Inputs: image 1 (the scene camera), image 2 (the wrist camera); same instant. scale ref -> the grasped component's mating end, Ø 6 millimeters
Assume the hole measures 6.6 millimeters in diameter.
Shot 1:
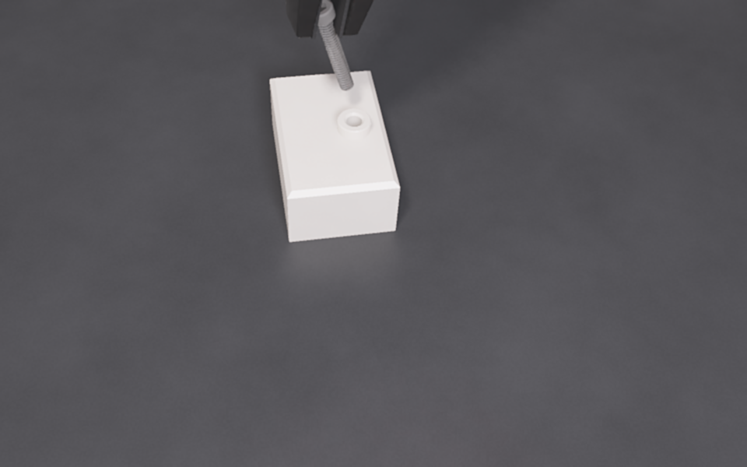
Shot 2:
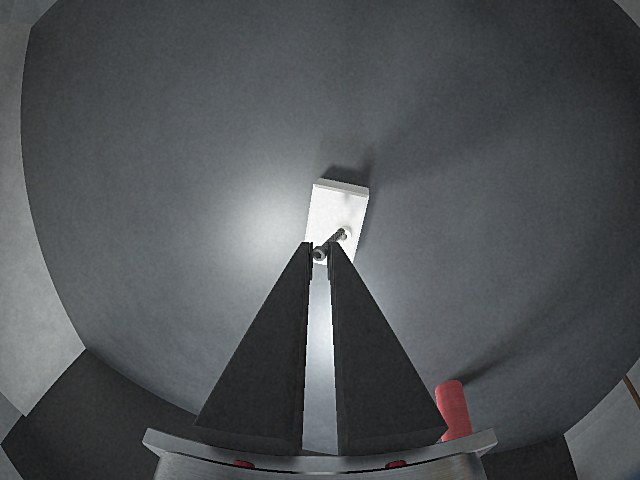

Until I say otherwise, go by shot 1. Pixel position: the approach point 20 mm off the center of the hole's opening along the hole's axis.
(355, 82)

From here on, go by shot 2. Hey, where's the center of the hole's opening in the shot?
(343, 236)

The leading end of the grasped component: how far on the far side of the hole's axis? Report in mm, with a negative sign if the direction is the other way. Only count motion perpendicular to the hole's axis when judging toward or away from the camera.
-8.7

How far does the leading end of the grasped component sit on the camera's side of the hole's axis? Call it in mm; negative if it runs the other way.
+8.7

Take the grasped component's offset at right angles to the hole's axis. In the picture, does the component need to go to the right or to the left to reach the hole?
It needs to go to the right.

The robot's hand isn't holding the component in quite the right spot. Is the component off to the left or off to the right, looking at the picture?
It's off to the left.

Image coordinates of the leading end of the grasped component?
(341, 231)

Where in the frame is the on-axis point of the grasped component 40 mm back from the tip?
(318, 254)

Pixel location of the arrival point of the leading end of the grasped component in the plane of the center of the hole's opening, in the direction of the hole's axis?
(342, 226)

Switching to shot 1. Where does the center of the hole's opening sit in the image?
(354, 119)

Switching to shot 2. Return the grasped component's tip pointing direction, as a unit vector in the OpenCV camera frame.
[0.42, -0.37, 0.83]

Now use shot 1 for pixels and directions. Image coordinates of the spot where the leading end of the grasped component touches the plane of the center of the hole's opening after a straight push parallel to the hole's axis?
(346, 105)

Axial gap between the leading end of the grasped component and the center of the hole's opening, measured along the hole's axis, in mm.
10.6 mm

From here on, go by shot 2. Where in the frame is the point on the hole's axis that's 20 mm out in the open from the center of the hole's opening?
(340, 247)

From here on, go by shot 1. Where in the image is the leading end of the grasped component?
(347, 85)

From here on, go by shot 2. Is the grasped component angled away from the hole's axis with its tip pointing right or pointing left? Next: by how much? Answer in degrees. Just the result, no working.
Right, 15°

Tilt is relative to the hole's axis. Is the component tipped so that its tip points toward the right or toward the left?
Its tip points toward the right.

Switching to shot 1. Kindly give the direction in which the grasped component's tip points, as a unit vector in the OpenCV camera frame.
[0.21, 0.54, 0.82]

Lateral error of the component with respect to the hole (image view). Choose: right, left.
Left
